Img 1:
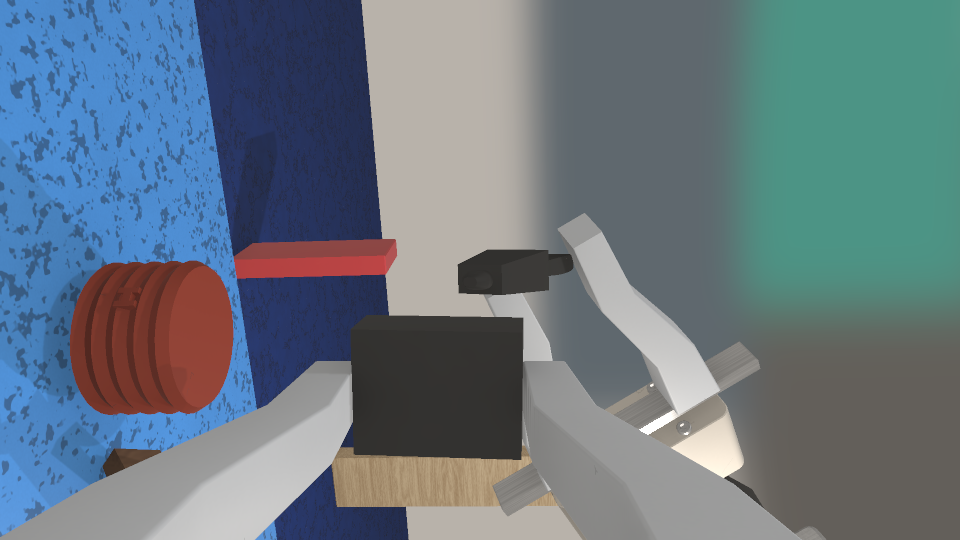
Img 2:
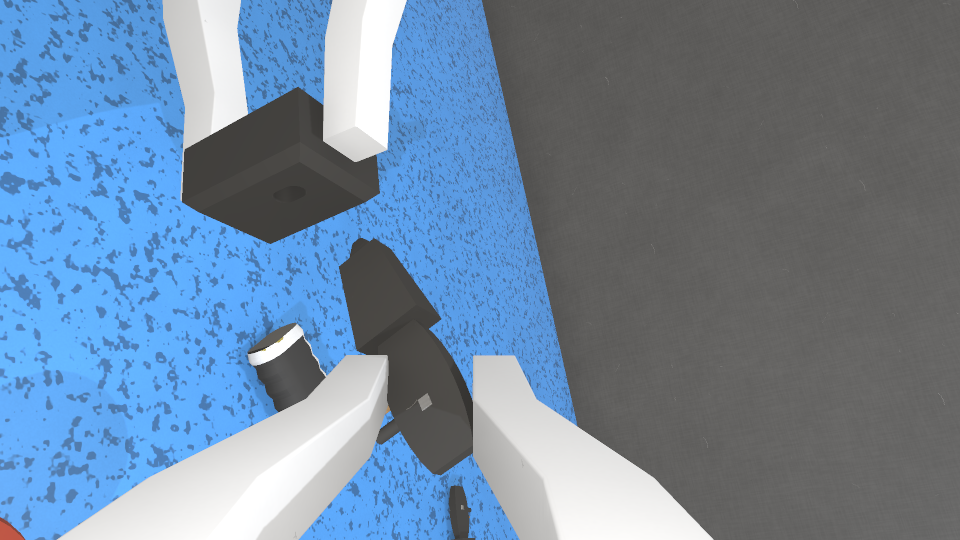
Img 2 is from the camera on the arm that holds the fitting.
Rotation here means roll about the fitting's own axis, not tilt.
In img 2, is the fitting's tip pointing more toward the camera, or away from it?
Away
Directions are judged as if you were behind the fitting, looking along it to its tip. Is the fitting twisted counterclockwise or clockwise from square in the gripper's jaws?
Counterclockwise
